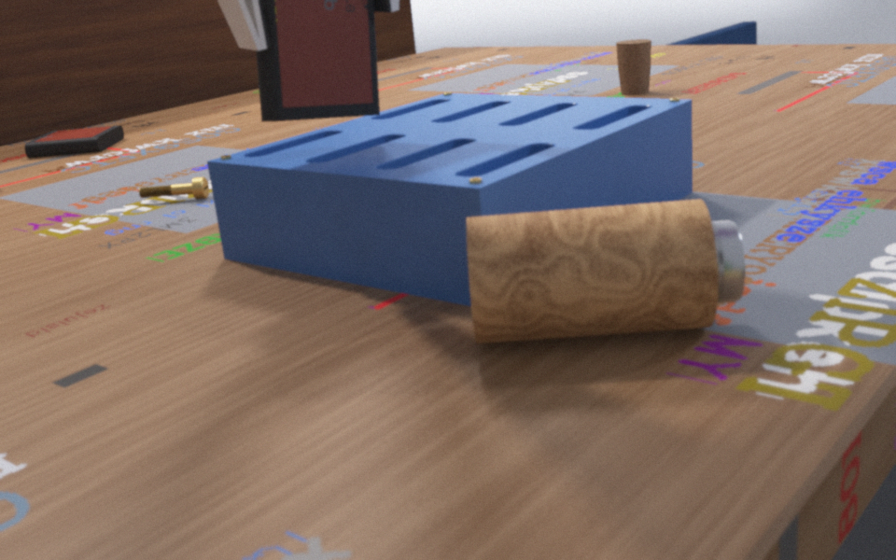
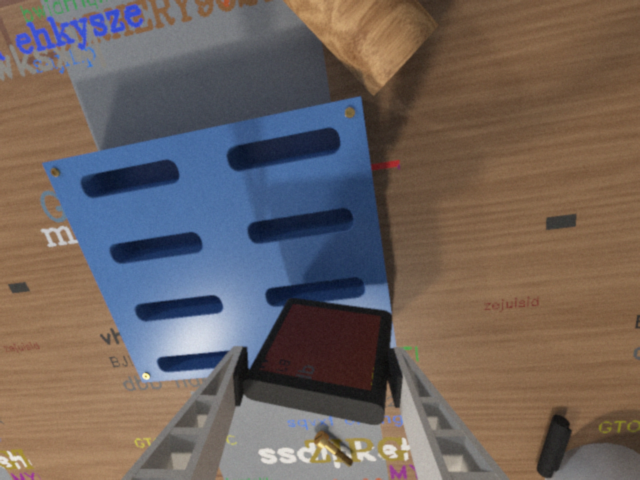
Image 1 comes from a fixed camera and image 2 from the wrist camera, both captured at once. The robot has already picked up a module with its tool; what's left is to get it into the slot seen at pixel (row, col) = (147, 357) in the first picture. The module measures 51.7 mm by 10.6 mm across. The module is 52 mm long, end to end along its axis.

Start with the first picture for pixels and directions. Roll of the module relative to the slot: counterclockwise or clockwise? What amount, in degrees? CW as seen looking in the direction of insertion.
Clockwise, 11 degrees
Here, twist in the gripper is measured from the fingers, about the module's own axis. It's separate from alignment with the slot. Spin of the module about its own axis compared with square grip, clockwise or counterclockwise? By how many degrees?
Counterclockwise, 1 degree
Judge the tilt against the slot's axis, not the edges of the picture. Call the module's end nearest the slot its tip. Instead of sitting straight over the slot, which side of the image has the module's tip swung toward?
Left
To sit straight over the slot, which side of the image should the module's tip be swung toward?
Right
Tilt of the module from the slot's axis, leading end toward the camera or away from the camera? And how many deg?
Toward, 8 degrees
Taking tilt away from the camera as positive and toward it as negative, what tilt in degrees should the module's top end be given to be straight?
-8°
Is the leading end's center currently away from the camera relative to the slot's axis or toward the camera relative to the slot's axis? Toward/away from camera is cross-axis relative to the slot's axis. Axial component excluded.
Toward
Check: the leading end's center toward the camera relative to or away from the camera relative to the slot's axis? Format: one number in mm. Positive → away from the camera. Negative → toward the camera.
-5
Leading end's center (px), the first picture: (322, 118)
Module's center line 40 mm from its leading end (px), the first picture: (315, 12)
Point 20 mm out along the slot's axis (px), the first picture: (351, 97)
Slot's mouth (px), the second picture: (314, 292)
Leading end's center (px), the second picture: (337, 312)
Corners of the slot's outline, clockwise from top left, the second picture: (263, 288), (362, 276), (366, 296), (268, 307)
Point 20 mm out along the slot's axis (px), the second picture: (308, 314)
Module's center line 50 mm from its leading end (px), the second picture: (310, 398)
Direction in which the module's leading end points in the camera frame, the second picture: [0.23, -0.42, 0.88]
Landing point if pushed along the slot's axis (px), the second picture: (339, 297)
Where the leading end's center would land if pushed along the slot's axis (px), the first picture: (327, 153)
